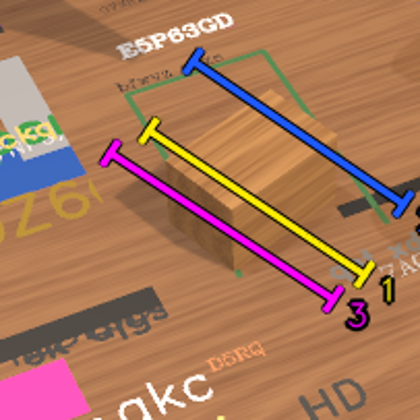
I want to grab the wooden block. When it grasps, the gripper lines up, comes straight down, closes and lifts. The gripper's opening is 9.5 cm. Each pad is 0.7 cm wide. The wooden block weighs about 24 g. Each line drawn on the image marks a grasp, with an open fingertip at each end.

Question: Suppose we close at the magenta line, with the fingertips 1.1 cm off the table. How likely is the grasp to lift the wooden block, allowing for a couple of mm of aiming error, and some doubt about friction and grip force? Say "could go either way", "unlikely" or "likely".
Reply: likely
